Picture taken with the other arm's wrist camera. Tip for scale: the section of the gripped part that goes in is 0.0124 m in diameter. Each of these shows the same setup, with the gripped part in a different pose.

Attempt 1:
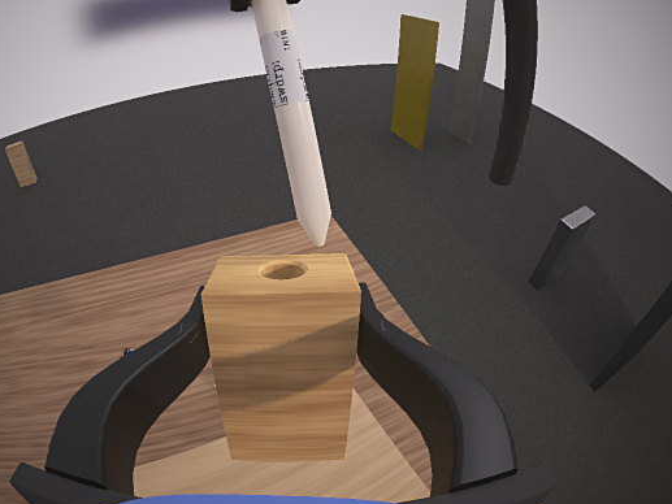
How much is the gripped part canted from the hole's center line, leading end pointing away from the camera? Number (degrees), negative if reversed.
-2

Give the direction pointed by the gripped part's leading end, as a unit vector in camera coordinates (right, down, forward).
[0.21, 0.95, 0.22]

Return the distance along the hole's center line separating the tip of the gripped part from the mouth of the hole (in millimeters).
0.4

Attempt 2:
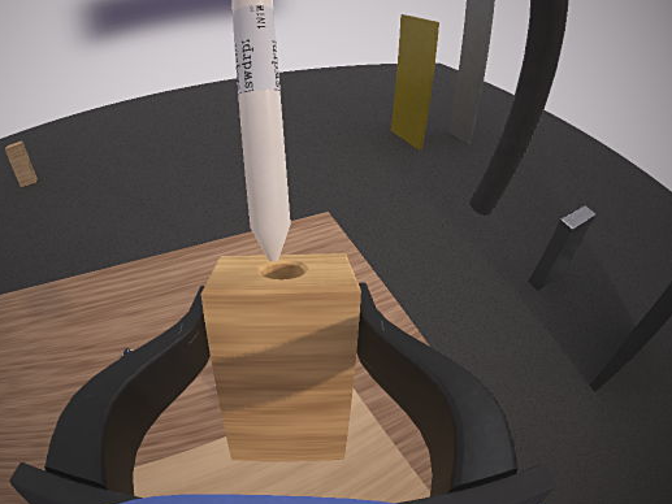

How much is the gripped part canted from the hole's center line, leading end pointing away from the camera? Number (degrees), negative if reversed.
-2

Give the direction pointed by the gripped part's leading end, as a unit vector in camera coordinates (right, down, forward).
[0.08, 0.97, 0.23]

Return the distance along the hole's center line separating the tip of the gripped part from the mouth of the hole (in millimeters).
2.6

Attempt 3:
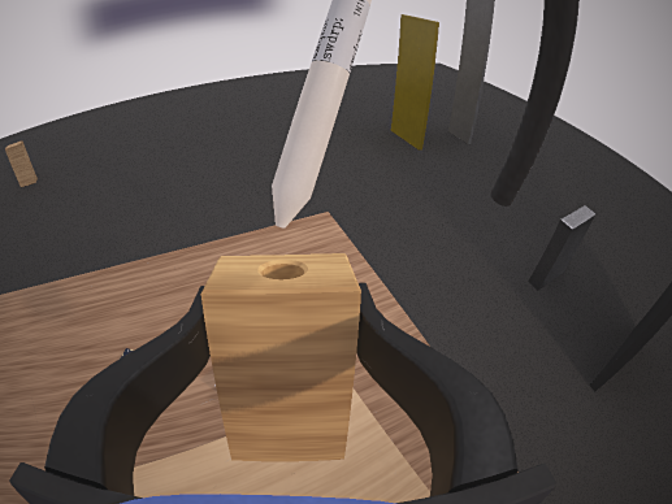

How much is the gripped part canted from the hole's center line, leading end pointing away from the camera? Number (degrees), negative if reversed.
-7

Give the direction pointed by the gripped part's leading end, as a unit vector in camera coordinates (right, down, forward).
[-0.30, 0.95, 0.12]

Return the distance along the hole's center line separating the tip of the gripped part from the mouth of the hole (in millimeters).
13.5

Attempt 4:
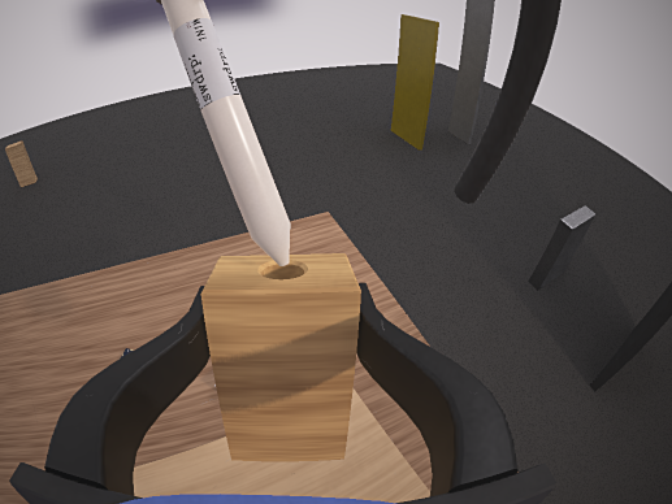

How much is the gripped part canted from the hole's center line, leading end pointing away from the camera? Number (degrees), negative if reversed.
-5

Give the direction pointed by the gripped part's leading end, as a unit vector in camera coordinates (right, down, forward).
[0.36, 0.92, 0.17]

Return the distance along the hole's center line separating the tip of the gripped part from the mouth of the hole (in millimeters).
3.0

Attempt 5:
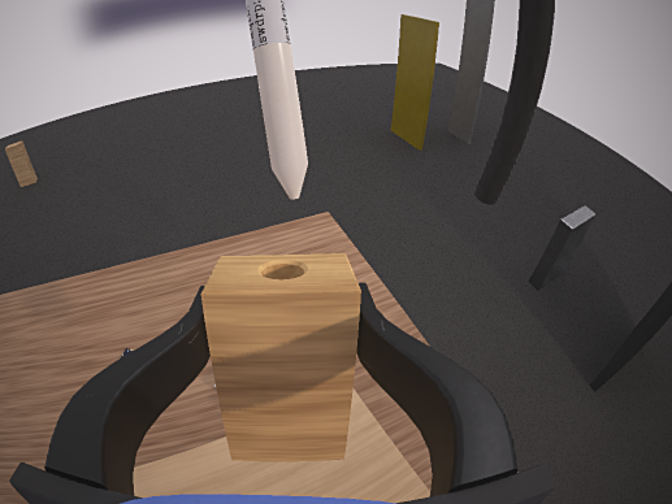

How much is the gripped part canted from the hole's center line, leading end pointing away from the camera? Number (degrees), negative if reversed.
1

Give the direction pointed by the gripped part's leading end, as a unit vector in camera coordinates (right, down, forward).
[0.15, 0.95, 0.27]

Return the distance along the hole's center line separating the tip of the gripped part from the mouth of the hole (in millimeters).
19.3

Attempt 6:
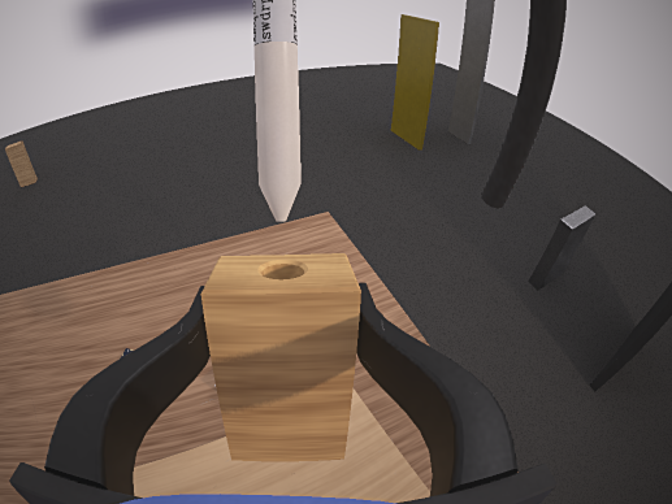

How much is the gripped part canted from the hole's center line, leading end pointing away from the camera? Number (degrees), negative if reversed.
0

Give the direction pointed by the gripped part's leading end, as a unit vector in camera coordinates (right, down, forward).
[0.03, 0.96, 0.26]

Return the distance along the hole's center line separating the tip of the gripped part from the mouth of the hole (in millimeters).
15.9

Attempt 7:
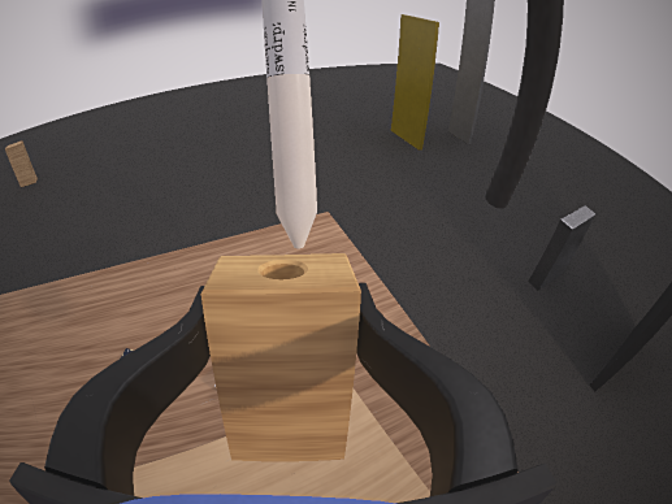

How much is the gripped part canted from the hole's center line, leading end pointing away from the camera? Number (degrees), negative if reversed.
-1

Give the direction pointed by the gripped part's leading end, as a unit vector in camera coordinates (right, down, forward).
[0.07, 0.97, 0.25]

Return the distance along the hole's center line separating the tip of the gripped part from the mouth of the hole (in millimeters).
6.8

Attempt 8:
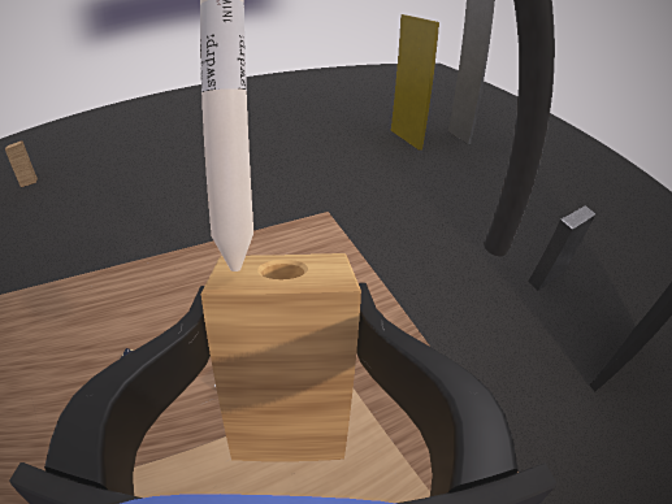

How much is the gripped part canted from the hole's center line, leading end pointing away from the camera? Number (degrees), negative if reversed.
-2

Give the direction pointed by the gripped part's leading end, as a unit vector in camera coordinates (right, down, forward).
[0.04, 0.97, 0.24]

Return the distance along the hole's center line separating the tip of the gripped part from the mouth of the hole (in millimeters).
2.7
